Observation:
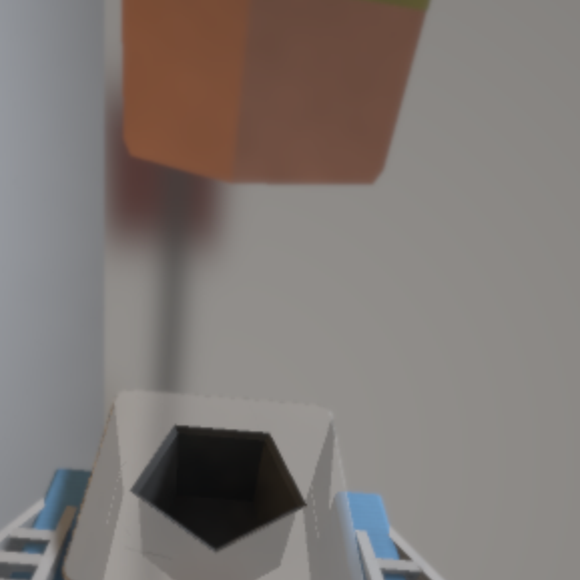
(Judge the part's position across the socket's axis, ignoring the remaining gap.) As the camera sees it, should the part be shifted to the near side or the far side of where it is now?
the near side
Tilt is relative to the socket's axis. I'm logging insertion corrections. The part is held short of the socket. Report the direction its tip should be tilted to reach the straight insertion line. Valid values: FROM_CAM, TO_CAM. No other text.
FROM_CAM
